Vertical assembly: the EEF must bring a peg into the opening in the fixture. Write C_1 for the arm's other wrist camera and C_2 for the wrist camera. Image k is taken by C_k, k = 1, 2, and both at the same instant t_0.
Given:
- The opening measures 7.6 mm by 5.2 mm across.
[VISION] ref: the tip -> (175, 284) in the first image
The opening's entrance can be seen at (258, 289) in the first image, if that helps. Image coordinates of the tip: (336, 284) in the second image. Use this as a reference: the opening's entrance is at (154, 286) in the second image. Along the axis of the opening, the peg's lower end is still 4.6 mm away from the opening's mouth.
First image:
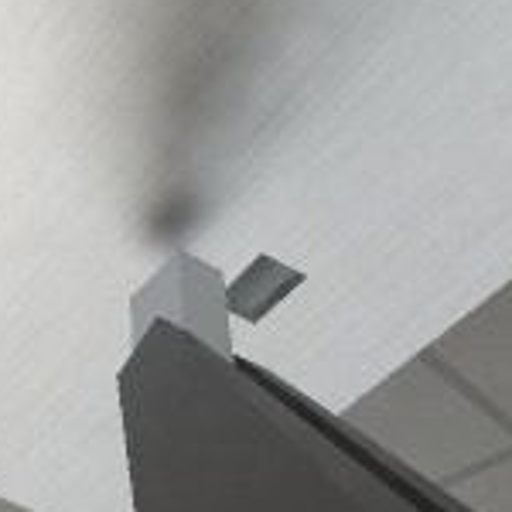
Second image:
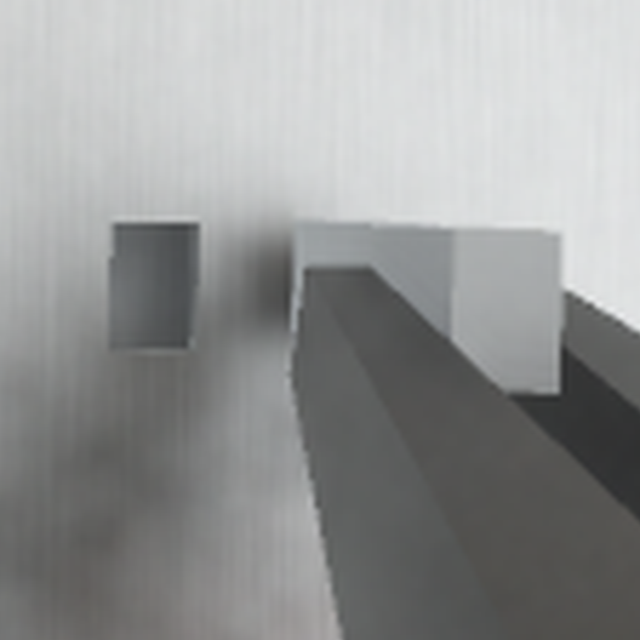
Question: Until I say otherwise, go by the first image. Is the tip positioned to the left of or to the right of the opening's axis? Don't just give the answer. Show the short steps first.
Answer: Tip at (175, 284), opening at (258, 289)
Gap along the axis ≈ 4.6 mm
Pushed straight in, it lands at (173, 252)
Its miss has a component of 80.7 px left
Scale that way ≈ 11.06 px/mm
Offset = 80.7 / 11.06 = 7.3 mm
Answer: Left
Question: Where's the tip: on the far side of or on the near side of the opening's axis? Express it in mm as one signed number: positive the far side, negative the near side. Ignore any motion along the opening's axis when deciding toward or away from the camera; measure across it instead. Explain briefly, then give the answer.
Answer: The first image: tip at (175, 284), opening at (258, 289)
The second image: tip at (336, 284), opening at (154, 286)
Let g be the gap along the axis, d the offset away from the first image's camera, and s the offset to the right in the first image
s ≈ -7.3 mm
In the first image it looks -1.5 mm out along the axis: 0.68 g + 0.74 d + 0.03 s = -1.5
In the second image it looks 9.8 mm out along the axis: 0.21 g - 0.79 d - 0.58 s = 9.8
Solving: g = 4.5 mm, d = -5.9 mm
Answer: -5.9
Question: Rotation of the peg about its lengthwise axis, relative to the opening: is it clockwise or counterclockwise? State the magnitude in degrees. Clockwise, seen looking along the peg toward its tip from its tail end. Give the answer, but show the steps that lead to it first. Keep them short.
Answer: Across its tip, its midline runs from (153, 273) to (197, 295)
Matched to the opening, that would run from (153, 273) to (197, 295)
So it's rolled about 0°
Answer: 0 degrees
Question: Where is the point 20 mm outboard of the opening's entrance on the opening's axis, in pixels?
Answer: (281, 446)
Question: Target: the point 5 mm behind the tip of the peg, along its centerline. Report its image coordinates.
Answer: (178, 321)
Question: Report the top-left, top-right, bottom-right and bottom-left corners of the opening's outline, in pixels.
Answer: (210, 302), (262, 252), (308, 275), (255, 324)
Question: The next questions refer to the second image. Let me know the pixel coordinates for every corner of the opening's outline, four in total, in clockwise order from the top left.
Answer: (110, 221), (199, 222), (197, 352), (108, 350)
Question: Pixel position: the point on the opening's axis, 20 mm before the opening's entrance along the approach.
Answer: (239, 306)
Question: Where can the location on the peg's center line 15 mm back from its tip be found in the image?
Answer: (425, 298)
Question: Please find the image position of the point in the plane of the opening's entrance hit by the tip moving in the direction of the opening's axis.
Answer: (313, 280)
